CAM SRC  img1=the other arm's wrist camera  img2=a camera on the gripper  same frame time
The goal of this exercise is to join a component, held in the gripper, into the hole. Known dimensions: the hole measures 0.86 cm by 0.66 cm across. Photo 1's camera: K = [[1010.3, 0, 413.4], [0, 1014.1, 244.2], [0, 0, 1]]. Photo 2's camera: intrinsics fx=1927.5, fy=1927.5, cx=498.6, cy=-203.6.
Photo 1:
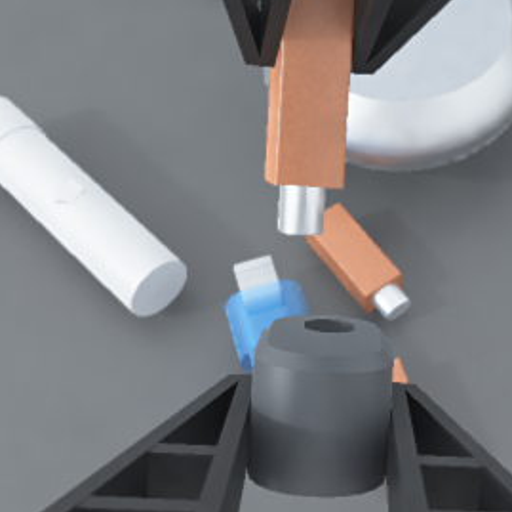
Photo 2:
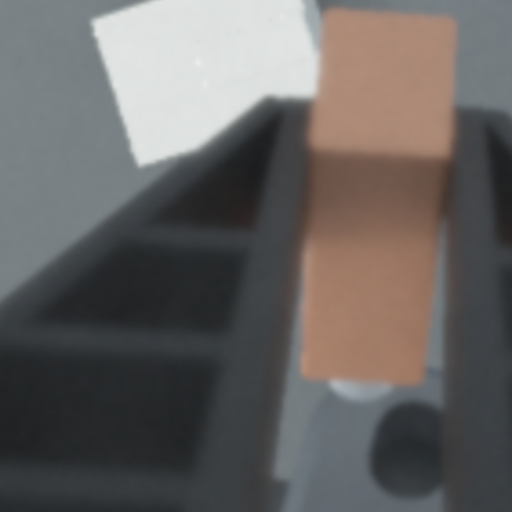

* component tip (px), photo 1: [300, 231]
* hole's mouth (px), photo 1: [329, 325]
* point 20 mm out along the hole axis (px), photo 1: [339, 171]
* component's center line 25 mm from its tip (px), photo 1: [311, 33]
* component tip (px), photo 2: [363, 357]
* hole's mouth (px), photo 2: [412, 449]
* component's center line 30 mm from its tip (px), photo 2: [382, 115]
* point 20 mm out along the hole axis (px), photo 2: [428, 314]
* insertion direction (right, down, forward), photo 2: [-0.09, 0.72, 0.69]
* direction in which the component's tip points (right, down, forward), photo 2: [-0.09, 0.72, 0.69]
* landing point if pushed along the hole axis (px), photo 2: [357, 435]
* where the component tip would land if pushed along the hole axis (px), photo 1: [294, 323]
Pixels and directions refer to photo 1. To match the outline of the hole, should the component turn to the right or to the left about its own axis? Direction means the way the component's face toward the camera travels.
left
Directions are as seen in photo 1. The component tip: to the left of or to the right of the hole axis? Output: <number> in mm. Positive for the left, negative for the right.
4.5
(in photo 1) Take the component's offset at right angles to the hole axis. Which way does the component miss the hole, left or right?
left
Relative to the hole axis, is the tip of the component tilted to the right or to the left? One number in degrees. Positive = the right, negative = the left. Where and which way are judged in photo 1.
0
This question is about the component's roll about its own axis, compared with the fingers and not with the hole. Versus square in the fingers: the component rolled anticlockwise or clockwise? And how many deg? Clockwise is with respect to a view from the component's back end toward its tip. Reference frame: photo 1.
0°
